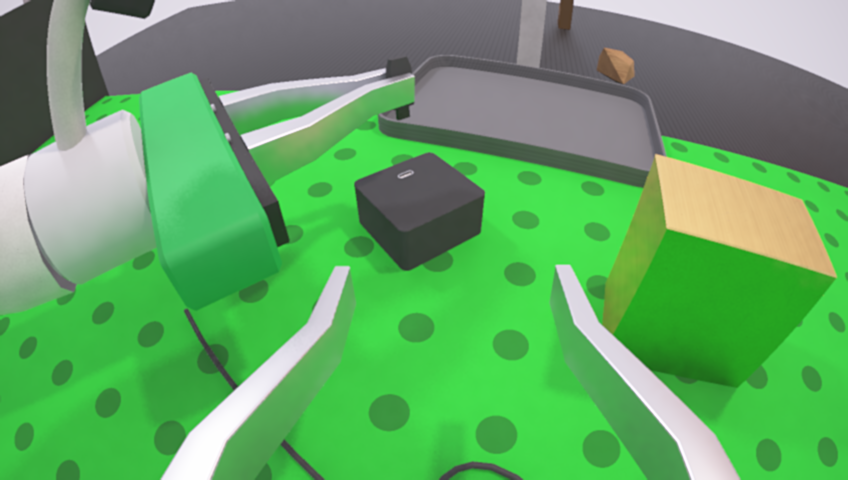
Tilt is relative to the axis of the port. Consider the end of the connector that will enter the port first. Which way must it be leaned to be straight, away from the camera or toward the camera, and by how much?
Away from the camera, 5°
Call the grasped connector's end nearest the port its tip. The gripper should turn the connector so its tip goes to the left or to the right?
So the tip goes to the left.
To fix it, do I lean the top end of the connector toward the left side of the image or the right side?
Right side
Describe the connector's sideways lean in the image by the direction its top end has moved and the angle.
Left, 3°
